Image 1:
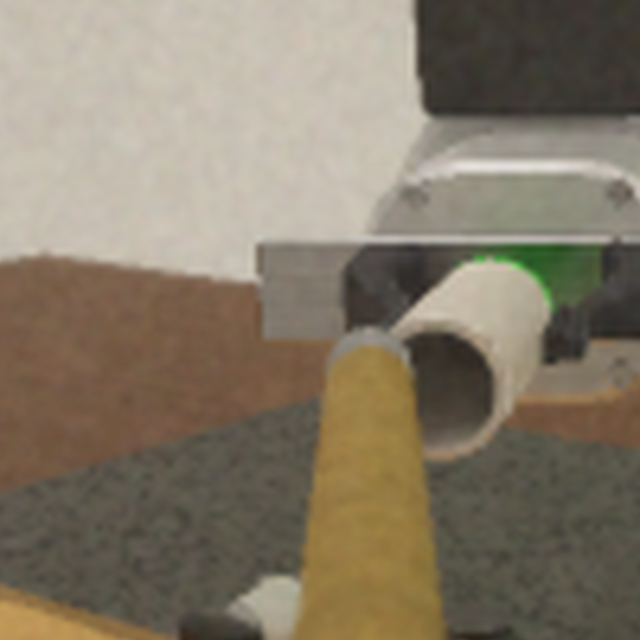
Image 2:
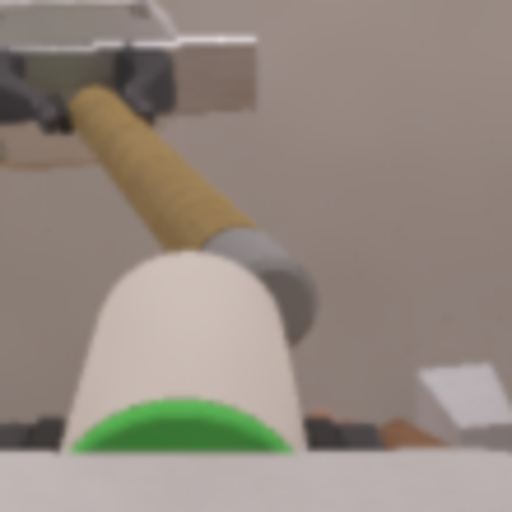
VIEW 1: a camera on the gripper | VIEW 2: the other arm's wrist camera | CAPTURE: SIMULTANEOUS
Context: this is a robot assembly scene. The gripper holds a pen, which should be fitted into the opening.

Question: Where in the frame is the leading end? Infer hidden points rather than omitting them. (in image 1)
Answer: x=369, y=366
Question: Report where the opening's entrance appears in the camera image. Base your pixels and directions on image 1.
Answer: x=436, y=389
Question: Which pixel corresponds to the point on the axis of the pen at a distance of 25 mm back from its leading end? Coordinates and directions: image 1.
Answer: x=369, y=406
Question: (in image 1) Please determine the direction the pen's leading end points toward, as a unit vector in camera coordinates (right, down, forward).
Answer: [-0.01, -0.12, 0.99]
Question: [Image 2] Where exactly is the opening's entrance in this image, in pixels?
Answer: x=189, y=342
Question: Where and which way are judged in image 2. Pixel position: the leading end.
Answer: x=272, y=309
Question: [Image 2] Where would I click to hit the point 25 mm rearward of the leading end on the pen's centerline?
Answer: x=216, y=247
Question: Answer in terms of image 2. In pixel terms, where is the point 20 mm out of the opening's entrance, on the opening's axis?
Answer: x=191, y=291
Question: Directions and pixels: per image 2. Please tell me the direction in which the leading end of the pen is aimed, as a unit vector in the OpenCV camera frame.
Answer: [0.20, 0.14, -0.97]
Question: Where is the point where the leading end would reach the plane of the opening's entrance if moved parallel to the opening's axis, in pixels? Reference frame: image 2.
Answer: x=273, y=312
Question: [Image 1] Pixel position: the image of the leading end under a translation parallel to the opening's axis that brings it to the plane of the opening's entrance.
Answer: x=371, y=364
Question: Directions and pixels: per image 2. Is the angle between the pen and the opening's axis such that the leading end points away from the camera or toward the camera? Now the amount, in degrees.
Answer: away, 3 deg
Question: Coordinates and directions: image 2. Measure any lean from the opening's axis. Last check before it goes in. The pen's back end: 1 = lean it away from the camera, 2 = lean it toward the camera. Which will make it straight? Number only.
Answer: 1
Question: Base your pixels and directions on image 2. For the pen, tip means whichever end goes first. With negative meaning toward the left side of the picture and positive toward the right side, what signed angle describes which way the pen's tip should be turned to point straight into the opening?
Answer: -12°
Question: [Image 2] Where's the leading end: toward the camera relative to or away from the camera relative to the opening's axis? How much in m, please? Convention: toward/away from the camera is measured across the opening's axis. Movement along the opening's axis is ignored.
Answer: toward, 0.002 m
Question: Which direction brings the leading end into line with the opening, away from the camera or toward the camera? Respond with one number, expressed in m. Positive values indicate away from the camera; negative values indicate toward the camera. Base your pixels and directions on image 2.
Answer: 0.002
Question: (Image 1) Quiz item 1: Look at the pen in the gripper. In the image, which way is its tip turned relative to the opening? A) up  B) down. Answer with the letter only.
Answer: B
